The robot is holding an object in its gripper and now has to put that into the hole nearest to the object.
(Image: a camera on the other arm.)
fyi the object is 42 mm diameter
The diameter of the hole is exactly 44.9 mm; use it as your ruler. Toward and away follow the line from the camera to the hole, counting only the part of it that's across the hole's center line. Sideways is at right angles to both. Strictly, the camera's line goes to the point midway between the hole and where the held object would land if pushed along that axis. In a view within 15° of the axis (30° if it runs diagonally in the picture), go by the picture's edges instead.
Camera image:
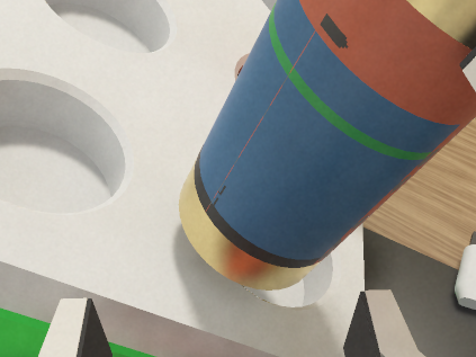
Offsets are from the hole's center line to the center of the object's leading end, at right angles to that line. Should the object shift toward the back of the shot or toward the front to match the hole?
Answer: Toward the back
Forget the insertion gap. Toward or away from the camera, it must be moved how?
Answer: Away from the camera
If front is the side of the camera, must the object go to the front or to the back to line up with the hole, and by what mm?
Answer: To the back, 15 mm.
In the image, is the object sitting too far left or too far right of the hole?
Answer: Left
